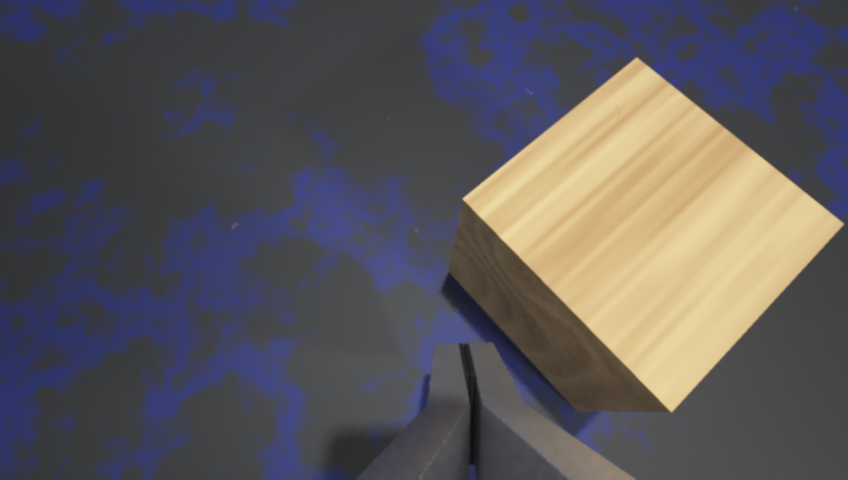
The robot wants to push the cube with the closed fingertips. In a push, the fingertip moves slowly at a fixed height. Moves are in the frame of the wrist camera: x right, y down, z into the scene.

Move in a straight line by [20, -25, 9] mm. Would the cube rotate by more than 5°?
Yes.

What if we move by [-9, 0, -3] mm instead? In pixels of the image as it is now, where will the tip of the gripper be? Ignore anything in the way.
[423, 389]

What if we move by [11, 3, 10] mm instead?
[503, 384]
